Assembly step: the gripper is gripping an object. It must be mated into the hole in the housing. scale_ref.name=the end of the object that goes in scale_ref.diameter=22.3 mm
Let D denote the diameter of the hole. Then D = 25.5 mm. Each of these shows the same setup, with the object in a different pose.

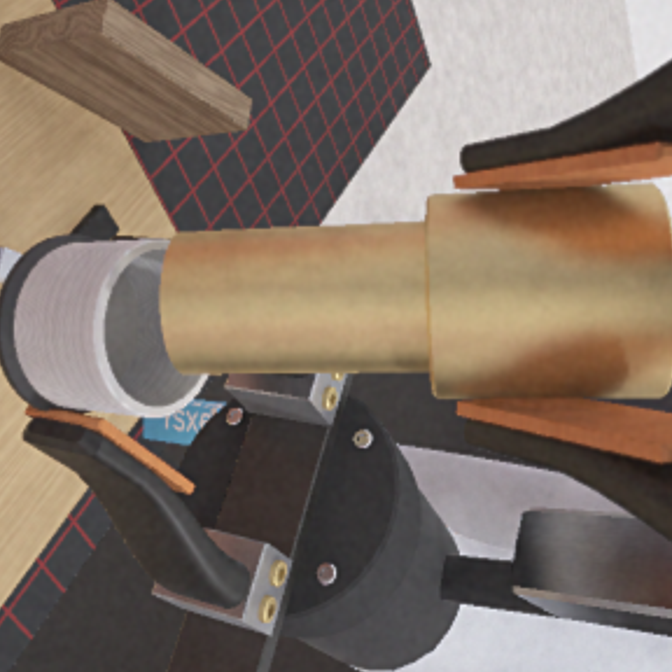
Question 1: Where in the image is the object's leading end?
(185, 303)
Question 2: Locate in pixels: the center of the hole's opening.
(163, 327)
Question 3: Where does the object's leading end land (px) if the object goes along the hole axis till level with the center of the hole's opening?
(160, 302)

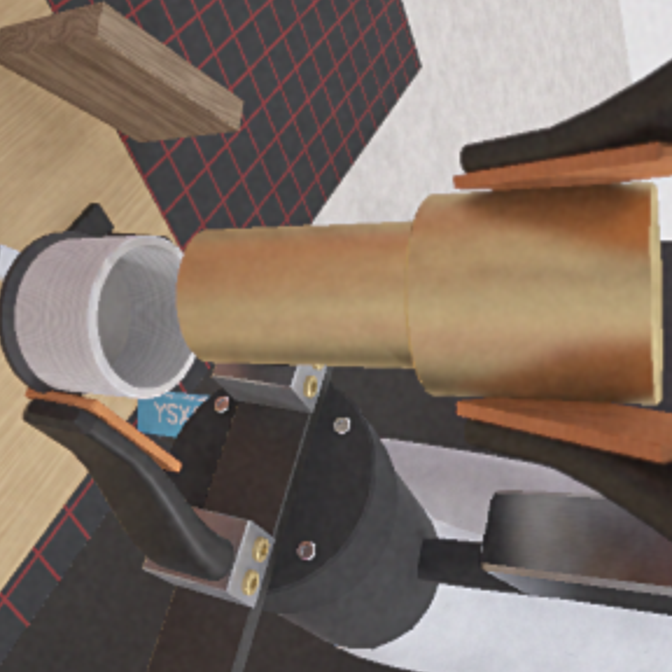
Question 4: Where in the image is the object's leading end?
(211, 295)
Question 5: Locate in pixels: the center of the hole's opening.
(151, 316)
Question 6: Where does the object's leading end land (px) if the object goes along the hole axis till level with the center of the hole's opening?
(155, 295)

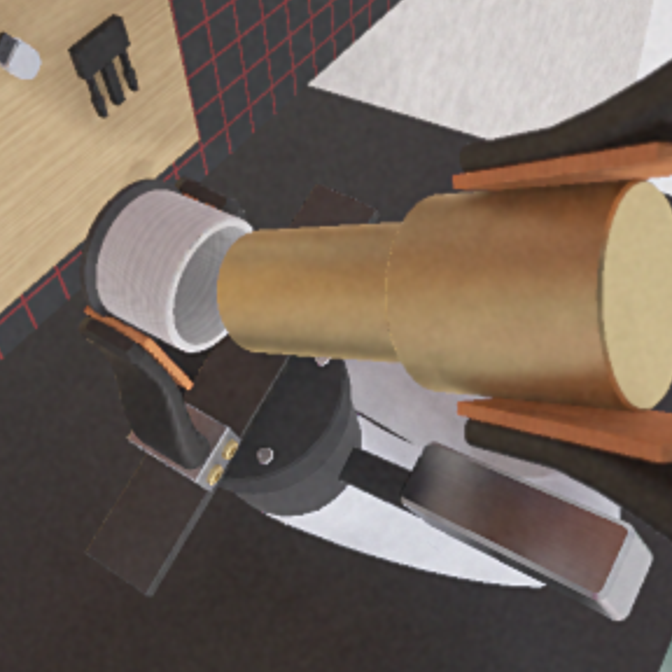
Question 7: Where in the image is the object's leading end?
(261, 291)
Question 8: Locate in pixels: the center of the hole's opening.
(216, 286)
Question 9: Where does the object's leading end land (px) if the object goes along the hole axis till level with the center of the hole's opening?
(197, 262)

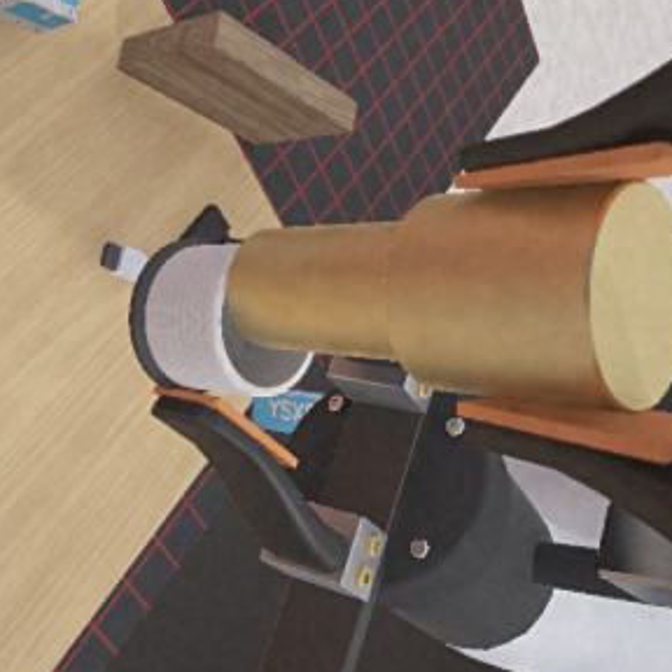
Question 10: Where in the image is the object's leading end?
(272, 288)
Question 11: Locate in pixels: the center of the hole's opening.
(271, 319)
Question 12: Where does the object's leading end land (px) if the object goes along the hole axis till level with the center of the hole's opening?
(269, 287)

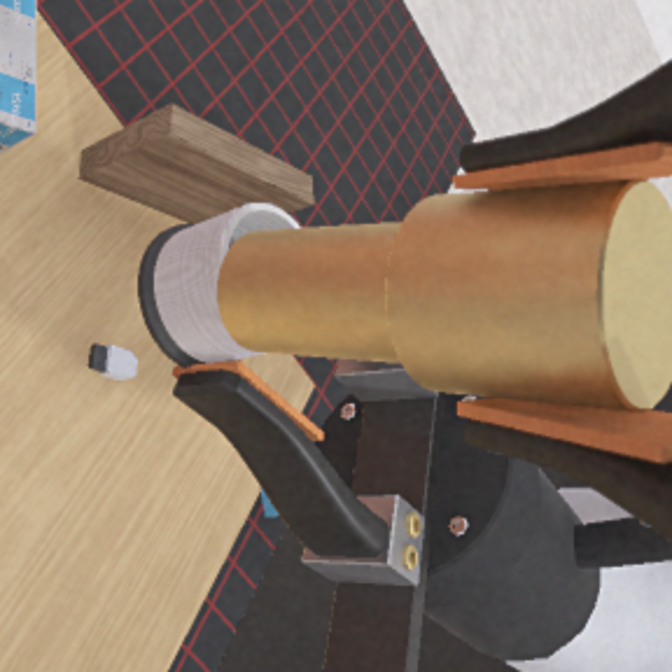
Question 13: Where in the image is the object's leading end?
(261, 291)
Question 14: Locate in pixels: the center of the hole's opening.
(275, 273)
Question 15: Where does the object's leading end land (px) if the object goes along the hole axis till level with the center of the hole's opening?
(250, 294)

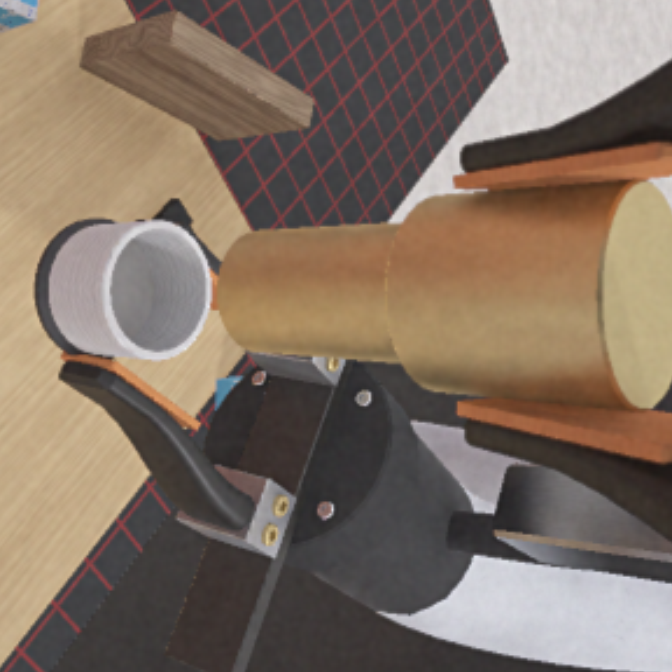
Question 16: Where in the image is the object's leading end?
(261, 291)
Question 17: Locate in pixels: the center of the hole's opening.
(160, 290)
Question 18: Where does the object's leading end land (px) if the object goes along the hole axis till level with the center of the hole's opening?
(160, 290)

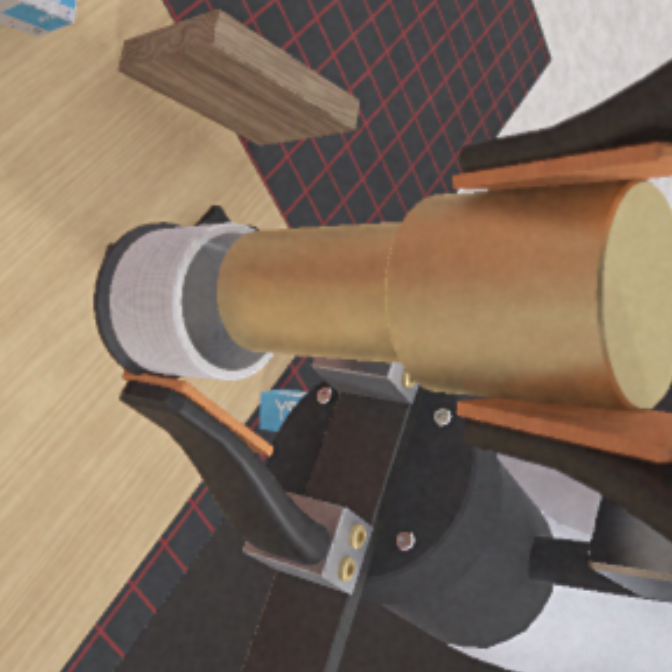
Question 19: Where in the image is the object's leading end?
(261, 291)
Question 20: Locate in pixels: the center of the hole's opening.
(235, 301)
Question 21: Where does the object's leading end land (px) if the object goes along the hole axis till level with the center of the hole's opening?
(247, 291)

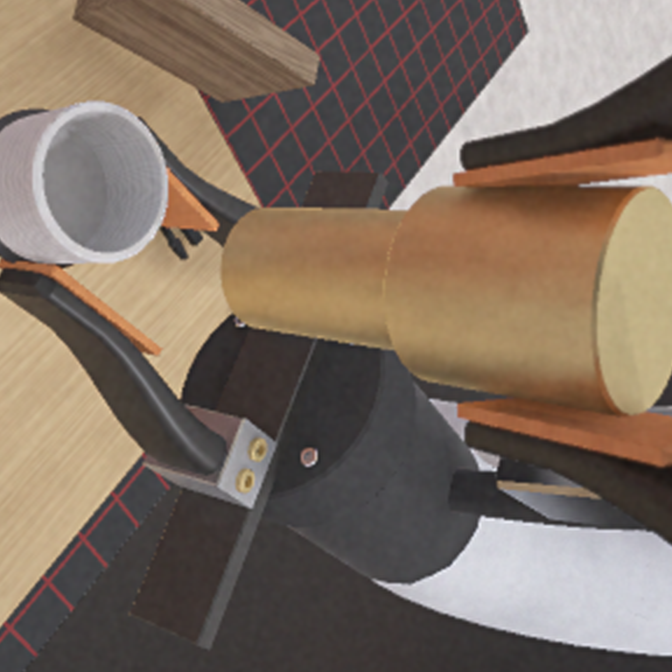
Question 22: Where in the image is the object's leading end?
(265, 267)
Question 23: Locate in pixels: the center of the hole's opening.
(106, 182)
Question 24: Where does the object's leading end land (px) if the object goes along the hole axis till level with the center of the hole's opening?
(203, 268)
